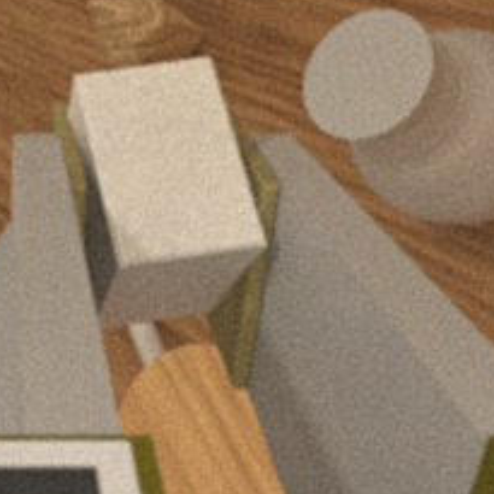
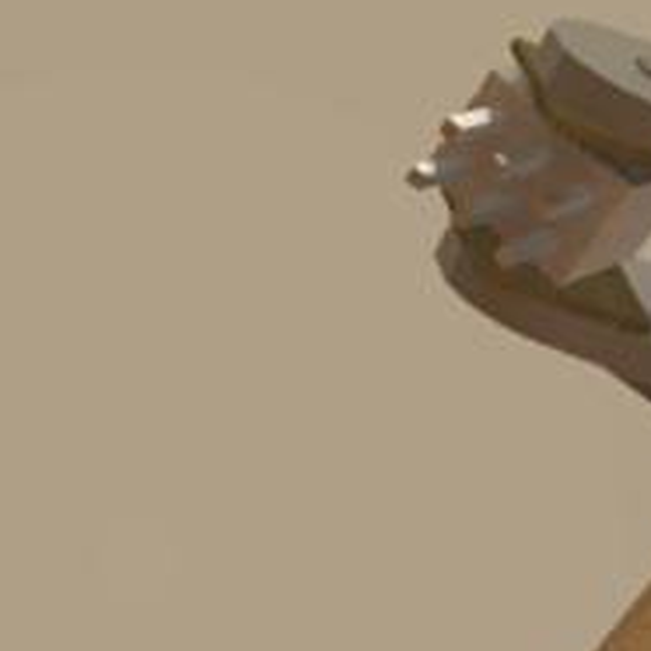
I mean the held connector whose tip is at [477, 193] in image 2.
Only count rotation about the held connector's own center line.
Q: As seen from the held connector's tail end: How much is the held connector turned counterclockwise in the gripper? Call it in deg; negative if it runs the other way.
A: 9.0
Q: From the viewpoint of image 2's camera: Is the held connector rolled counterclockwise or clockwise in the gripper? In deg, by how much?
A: Clockwise, 9.0°
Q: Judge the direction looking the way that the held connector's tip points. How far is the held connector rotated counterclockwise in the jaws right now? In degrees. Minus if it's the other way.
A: 9.0
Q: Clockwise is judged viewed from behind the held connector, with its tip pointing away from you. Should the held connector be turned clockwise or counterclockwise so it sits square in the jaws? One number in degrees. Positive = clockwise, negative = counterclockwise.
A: 9.0
